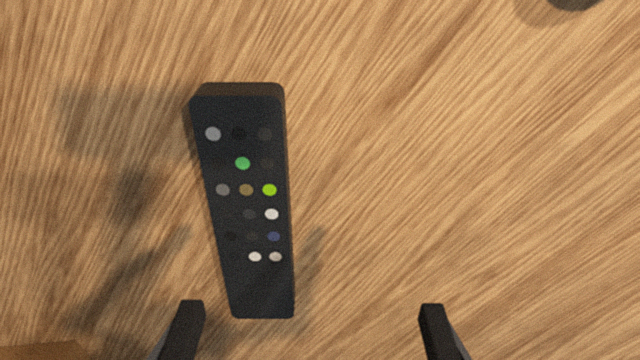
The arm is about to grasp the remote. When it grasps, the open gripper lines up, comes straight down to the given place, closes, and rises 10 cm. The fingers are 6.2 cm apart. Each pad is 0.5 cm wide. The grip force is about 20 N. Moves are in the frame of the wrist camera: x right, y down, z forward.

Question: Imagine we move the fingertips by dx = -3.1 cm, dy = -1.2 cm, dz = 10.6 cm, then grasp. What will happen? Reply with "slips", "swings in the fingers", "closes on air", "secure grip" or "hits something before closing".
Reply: secure grip

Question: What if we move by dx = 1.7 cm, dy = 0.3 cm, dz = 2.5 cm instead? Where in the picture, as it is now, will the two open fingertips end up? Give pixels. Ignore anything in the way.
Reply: (275, 292) and (449, 295)

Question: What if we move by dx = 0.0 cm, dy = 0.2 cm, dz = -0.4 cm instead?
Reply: (201, 318) and (422, 321)
